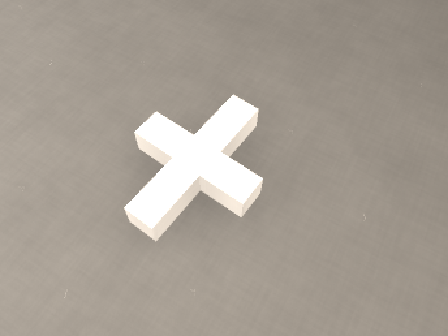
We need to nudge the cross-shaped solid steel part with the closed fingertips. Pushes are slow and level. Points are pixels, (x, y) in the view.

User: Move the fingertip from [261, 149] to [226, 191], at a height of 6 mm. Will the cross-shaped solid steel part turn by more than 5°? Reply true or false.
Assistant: true
